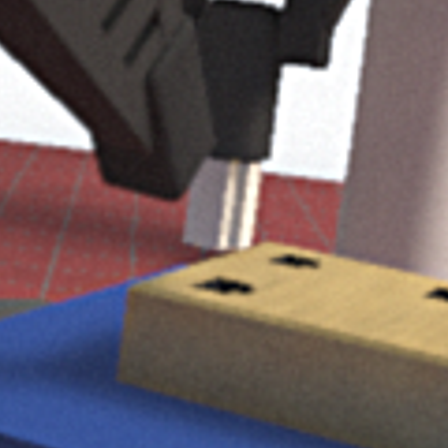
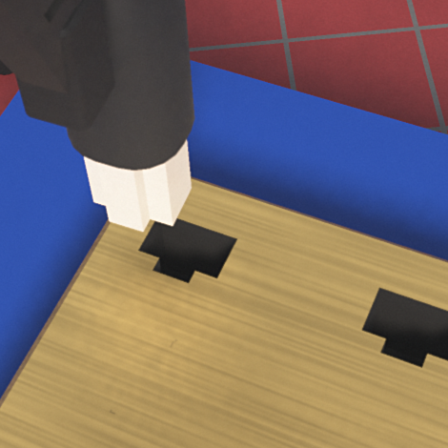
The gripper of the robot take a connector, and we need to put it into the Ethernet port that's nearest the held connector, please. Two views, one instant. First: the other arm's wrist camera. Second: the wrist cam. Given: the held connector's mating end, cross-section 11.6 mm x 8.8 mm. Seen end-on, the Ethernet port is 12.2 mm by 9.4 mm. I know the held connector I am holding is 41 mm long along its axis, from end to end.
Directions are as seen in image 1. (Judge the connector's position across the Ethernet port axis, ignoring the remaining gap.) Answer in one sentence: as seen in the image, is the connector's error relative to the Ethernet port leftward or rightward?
Its error is leftward.
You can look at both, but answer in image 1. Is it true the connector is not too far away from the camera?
Yes
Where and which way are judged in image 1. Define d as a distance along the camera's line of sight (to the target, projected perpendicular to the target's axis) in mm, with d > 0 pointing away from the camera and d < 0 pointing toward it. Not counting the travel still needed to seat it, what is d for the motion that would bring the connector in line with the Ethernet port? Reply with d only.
5.6
